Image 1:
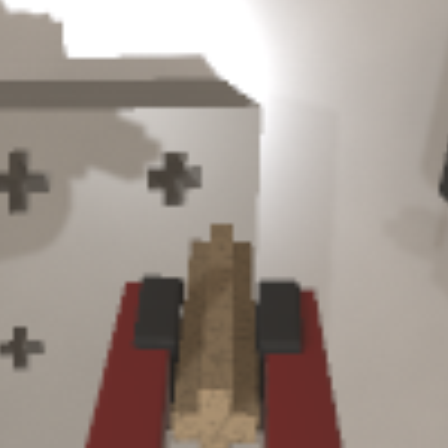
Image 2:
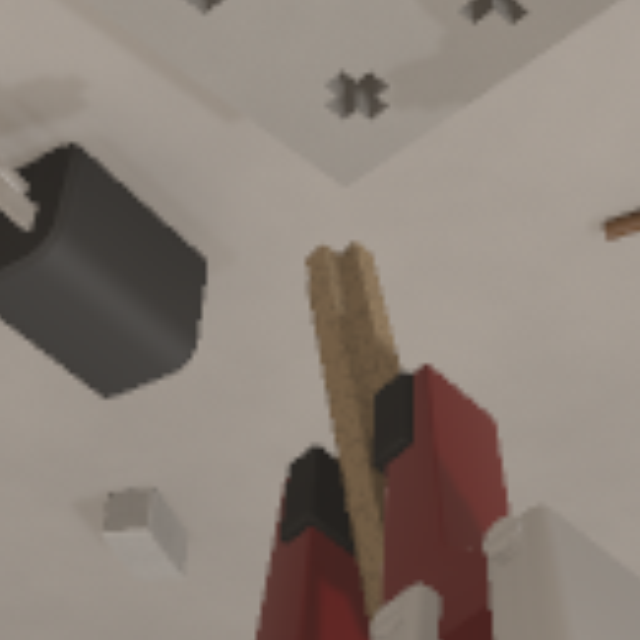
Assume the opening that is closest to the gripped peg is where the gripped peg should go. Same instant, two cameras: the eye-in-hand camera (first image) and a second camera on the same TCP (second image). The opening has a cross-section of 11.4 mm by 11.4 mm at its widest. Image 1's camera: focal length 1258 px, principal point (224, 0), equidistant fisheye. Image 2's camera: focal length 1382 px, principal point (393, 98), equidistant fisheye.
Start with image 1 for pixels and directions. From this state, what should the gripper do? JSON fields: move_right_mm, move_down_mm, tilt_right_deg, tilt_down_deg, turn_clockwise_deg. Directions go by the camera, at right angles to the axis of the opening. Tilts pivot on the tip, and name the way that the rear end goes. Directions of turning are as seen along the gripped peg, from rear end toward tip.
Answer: {"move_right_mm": 0.7, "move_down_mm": -2.3, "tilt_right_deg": 15, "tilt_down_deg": 0, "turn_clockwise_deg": 0}
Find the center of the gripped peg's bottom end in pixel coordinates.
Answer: (221, 251)
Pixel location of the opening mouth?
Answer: (175, 178)
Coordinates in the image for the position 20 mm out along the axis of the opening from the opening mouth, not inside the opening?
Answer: (197, 205)
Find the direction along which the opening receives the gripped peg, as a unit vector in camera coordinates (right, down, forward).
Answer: [-0.25, -0.12, 0.96]
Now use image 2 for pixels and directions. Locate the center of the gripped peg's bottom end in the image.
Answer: (339, 267)
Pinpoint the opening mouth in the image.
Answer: (356, 96)
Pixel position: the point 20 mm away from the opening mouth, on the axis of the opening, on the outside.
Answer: (352, 177)
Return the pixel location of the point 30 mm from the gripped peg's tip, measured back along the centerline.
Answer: (367, 401)
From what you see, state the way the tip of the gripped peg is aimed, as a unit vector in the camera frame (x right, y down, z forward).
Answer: [-0.16, -0.51, 0.84]
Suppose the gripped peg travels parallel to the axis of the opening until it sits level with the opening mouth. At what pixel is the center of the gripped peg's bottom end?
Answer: (349, 87)
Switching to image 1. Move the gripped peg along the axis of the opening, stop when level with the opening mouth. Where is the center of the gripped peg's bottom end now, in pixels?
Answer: (171, 189)
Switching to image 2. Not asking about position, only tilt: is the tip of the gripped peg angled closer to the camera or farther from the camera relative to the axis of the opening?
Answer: farther
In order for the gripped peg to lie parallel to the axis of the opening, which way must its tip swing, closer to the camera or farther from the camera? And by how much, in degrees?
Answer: closer, 11°
